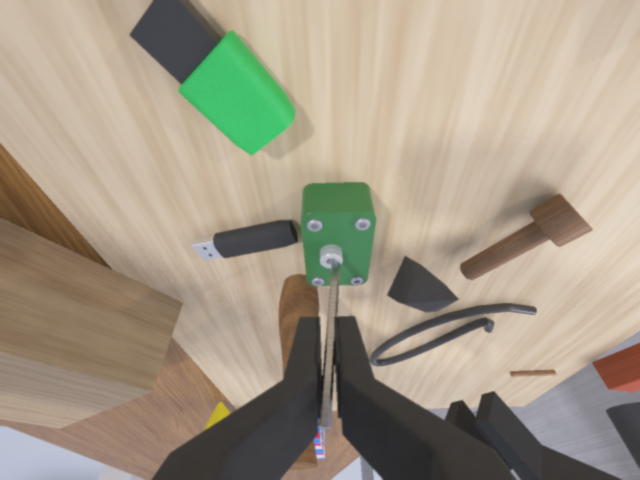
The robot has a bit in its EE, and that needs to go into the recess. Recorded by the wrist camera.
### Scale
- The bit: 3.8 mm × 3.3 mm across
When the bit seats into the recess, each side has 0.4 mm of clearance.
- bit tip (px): (336, 263)
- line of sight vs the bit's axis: 51°
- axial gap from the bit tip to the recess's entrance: 0 mm
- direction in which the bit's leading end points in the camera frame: [0.09, -0.72, 0.69]
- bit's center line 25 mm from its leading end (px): (332, 316)
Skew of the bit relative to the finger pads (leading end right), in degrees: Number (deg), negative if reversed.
+5
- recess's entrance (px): (331, 261)
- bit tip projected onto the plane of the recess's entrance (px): (335, 262)
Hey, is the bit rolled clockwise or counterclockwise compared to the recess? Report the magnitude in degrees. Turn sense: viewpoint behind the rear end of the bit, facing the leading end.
Hard to tell from this view: somewhere between 36° clockwise and 5° counterclockwise. I'd look again from closer, or from another side.
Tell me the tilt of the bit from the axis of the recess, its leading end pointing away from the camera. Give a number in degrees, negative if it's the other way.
0
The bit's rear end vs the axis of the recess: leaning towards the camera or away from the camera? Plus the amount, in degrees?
0°
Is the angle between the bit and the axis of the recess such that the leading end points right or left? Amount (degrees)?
6° right
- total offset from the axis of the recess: 2 mm
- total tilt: 6°
